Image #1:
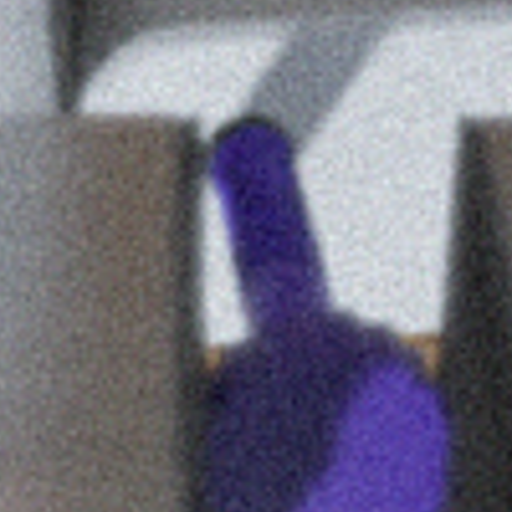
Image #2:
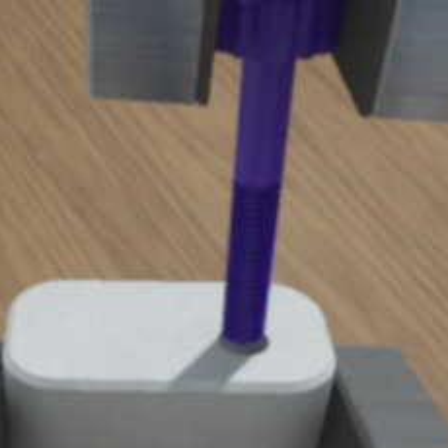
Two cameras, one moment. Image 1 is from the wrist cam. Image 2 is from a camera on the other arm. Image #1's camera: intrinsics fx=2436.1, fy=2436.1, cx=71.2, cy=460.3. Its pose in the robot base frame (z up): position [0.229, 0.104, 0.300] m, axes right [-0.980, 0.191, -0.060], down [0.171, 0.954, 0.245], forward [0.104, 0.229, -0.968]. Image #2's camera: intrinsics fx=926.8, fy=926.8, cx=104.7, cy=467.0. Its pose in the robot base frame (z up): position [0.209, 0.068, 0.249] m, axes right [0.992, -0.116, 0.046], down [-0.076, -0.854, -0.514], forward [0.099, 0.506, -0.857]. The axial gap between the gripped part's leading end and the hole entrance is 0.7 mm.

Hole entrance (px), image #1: (249, 159)
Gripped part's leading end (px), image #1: (253, 164)
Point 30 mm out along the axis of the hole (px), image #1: (295, 471)
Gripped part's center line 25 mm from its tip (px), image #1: (315, 417)
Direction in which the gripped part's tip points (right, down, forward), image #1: [-0.03, -0.49, 0.87]
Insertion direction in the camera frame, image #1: [0.01, -0.49, 0.87]
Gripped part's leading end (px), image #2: (242, 333)
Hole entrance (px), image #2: (243, 340)
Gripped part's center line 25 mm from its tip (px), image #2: (271, 39)
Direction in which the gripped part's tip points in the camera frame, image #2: [0.02, 0.73, 0.69]
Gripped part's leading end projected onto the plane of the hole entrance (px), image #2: (241, 340)
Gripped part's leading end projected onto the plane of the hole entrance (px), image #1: (252, 158)

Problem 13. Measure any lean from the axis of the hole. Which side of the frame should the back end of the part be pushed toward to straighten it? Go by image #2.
Right

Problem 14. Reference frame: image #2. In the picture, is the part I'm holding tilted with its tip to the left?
No
